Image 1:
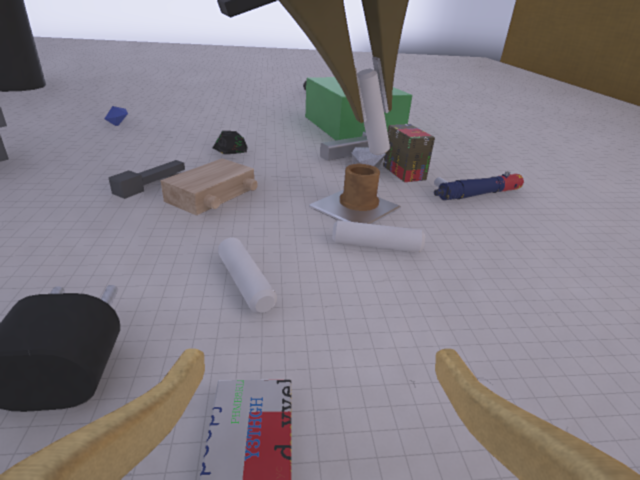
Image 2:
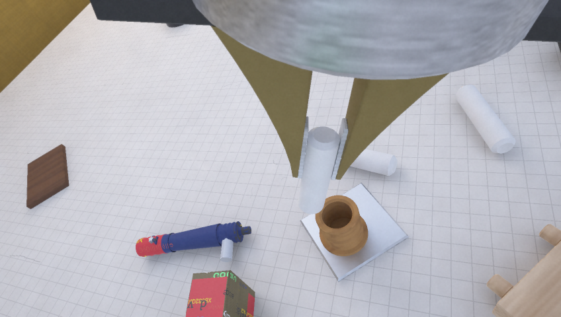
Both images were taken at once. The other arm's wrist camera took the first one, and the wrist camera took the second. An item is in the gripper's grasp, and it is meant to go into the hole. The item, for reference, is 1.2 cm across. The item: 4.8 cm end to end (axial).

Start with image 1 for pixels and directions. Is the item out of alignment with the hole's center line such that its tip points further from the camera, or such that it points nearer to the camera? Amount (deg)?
further, 10.3°

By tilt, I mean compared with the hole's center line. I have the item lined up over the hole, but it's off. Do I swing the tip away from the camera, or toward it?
Toward the camera.

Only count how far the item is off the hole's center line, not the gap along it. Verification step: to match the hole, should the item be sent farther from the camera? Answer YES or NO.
NO

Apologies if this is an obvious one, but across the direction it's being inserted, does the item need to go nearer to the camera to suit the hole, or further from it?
nearer

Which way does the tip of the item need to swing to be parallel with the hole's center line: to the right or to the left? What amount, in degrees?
left, 16.4°

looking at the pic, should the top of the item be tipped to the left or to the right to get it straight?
right

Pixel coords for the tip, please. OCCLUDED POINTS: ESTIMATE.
(380, 151)

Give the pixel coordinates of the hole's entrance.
(362, 169)

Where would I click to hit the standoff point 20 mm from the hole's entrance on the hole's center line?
(366, 136)

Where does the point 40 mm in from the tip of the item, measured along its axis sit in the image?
(367, 85)

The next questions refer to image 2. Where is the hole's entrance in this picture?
(336, 213)

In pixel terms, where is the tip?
(310, 204)

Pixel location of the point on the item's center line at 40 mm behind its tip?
(321, 148)

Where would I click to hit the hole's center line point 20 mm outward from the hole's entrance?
(328, 191)

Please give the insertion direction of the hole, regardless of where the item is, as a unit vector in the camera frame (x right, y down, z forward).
[0.30, 0.60, 0.74]

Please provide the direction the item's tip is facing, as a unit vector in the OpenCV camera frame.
[-0.03, 0.63, 0.78]

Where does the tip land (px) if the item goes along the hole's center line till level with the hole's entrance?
(315, 215)

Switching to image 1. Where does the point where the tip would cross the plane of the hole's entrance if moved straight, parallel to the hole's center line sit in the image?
(377, 168)
